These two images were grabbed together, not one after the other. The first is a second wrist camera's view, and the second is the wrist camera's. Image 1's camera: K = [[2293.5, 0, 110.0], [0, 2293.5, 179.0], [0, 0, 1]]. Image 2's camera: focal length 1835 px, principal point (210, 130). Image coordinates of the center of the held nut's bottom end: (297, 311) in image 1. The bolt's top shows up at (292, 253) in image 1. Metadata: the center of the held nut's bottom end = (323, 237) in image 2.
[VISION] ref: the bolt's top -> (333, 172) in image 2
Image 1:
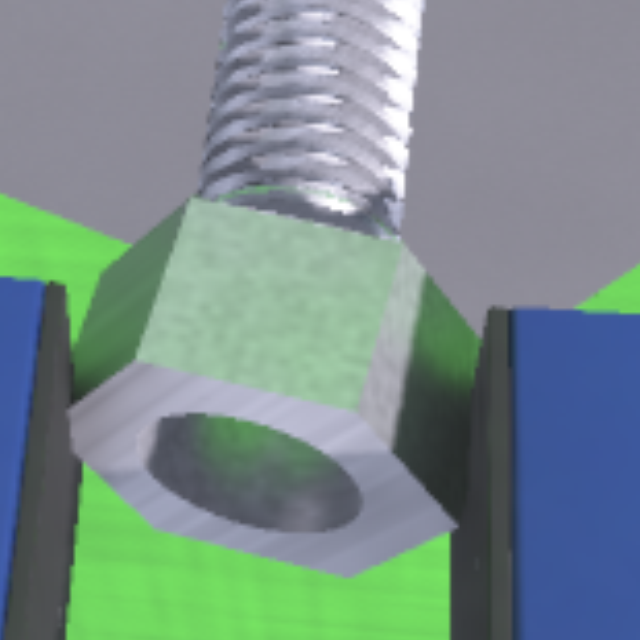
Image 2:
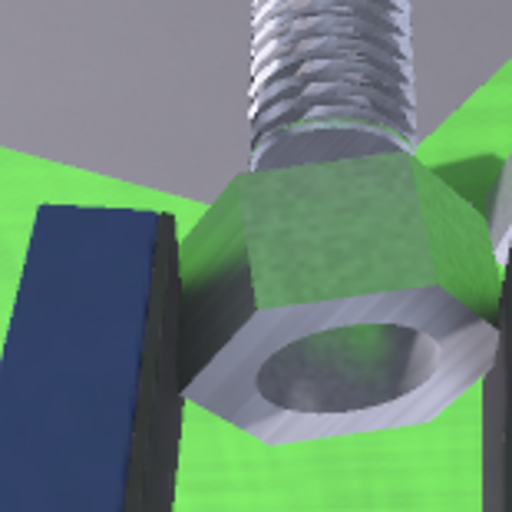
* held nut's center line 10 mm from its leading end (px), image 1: (249, 472)
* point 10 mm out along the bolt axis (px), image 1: (272, 410)
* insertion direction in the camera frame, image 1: [0.15, -0.82, 0.55]
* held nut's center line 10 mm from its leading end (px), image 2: (348, 367)
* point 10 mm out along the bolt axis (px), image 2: (336, 299)
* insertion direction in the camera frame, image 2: [0.02, -0.83, 0.56]
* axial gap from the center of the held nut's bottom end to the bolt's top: 4.5 mm
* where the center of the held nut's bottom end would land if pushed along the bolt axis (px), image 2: (322, 182)
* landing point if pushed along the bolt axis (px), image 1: (306, 242)

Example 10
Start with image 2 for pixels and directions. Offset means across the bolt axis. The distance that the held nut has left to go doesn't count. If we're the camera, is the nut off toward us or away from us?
away from us

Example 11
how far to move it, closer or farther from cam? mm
closer, 1.2 mm

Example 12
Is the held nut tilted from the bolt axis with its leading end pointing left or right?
left

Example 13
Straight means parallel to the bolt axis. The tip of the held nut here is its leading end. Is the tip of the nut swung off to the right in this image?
No.

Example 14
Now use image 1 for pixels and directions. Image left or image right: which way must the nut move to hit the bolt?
Image left

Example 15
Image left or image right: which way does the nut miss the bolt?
Image right
